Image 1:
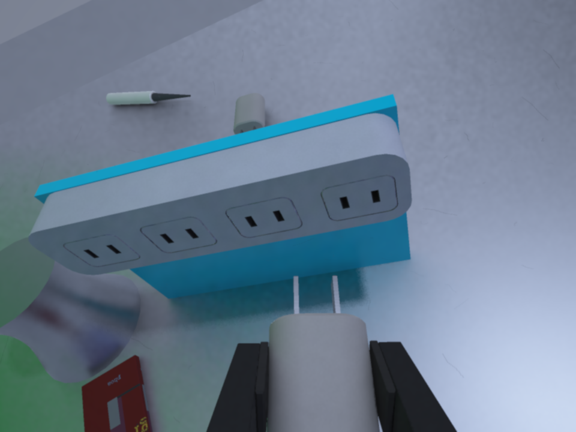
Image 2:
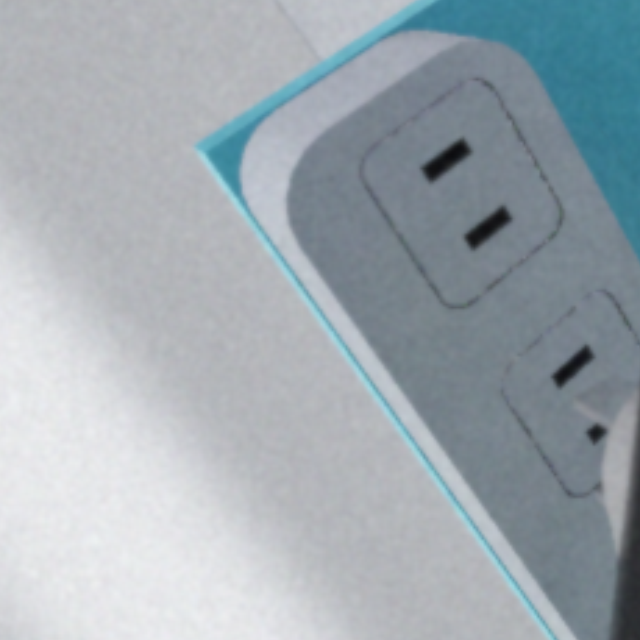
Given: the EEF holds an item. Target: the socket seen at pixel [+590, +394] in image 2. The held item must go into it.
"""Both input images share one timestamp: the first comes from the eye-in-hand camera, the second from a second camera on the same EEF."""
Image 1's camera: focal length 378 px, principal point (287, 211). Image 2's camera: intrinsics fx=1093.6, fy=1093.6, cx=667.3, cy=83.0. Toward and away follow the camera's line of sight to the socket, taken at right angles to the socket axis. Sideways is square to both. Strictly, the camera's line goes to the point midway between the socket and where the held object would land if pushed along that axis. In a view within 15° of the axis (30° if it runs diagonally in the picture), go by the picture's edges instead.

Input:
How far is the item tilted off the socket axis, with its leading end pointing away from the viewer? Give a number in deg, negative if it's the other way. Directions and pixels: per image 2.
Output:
-1

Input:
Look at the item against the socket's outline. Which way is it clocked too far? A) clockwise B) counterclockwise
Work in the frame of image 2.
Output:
A

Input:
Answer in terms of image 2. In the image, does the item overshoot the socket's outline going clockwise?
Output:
Yes.

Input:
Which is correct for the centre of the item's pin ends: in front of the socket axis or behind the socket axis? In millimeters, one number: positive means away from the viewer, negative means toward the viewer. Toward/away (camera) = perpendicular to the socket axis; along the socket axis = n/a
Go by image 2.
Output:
-25.3

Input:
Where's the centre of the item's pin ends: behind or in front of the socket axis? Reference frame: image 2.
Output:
in front

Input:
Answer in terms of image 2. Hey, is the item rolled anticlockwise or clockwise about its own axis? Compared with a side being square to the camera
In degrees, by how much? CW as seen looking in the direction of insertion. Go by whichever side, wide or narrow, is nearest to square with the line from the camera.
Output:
clockwise, 36°
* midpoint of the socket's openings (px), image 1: (264, 218)
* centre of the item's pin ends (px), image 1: (314, 279)
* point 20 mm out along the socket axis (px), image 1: (264, 258)
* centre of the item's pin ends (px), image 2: (604, 435)
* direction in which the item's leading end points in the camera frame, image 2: [-0.60, -0.11, 0.79]
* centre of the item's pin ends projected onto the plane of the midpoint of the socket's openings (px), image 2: (465, 341)
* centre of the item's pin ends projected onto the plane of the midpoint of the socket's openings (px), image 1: (308, 190)
